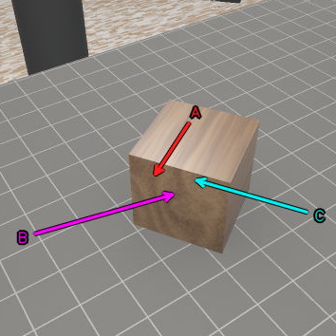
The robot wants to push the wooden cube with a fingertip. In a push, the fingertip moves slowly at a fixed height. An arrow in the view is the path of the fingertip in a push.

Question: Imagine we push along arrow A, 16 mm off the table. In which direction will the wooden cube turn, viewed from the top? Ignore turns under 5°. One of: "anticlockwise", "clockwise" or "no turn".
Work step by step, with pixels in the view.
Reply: The push goes from (188, 123) to (155, 174).
In the view, it goes mostly down.
The center of mass is at (194, 173). Projected to the push's height, it's at (194, 182).
The push's line passes left of the center of mass.
Pushing down, left of the center of mass, turns it counterclockwise.
Answer: anticlockwise
